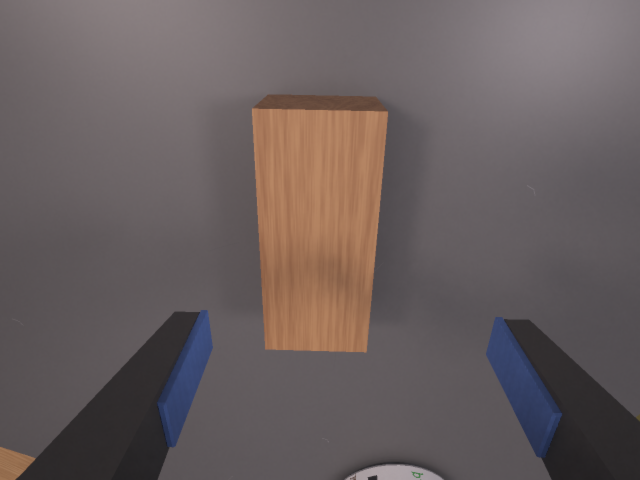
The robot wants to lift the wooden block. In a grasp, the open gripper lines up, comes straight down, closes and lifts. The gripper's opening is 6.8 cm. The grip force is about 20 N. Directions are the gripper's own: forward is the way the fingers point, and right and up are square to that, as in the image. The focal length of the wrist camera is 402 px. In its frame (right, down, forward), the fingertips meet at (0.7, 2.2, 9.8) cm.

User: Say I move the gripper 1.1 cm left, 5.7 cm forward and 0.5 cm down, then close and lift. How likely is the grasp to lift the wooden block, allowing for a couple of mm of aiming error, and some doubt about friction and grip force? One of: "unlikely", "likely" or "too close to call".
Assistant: too close to call

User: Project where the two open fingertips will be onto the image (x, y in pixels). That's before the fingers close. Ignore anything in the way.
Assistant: (224, 242) and (403, 245)

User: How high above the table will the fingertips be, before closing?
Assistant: 3.9 cm
